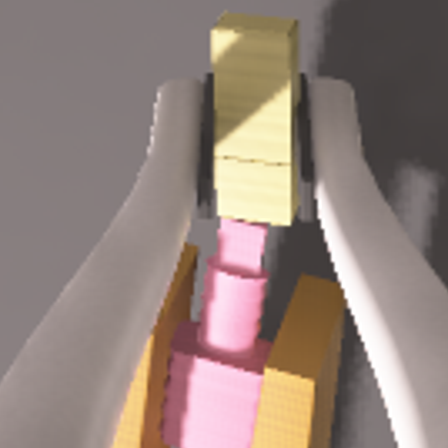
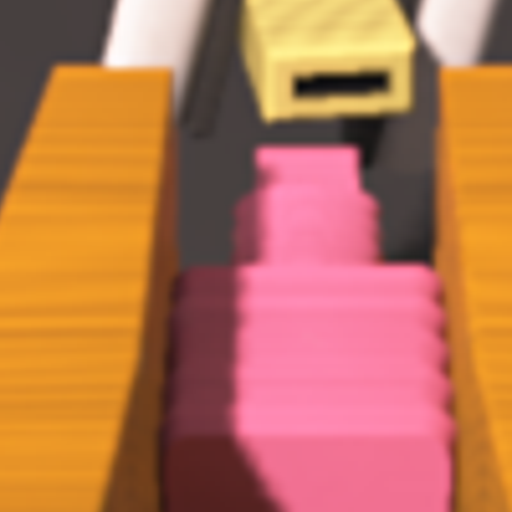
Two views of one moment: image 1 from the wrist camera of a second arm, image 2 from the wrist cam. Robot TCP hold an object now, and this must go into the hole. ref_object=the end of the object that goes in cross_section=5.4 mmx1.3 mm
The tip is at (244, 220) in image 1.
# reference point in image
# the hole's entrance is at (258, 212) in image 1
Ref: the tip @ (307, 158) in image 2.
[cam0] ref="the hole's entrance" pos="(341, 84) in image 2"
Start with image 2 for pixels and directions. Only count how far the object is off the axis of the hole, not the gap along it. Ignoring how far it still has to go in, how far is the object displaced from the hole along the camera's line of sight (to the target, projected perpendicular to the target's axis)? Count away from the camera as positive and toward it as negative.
+2 mm
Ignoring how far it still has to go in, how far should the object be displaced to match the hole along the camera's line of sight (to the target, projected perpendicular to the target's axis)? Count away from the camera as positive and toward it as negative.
-2 mm
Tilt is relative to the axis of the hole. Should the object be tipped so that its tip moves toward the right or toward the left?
Its tip should move toward the left.
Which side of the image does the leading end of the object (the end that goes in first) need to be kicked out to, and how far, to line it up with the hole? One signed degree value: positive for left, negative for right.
8.0°
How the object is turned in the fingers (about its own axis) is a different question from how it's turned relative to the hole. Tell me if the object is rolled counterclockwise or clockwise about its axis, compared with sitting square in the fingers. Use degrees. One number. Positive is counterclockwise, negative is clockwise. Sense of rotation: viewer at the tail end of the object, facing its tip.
0.0
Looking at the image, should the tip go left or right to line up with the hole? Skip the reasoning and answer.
right
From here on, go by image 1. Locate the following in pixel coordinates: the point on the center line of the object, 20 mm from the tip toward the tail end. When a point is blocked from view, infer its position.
(225, 350)
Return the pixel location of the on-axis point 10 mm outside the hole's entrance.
(259, 284)
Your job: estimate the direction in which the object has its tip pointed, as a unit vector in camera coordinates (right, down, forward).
[0.13, -0.87, -0.47]
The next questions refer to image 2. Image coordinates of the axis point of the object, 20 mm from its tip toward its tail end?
(307, 328)
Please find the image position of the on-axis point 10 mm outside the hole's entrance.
(370, 156)
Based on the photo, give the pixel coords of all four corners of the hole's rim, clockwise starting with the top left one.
(291, 74), (391, 68), (391, 94), (291, 100)
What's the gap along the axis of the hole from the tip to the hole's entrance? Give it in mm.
3 mm
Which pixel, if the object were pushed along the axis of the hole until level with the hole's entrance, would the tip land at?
(298, 134)
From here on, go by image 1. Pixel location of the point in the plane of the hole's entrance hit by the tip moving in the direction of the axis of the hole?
(244, 196)
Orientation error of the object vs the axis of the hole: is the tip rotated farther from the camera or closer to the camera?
closer
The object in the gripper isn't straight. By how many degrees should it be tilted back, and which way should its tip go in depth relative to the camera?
2.7°, tip away from the camera
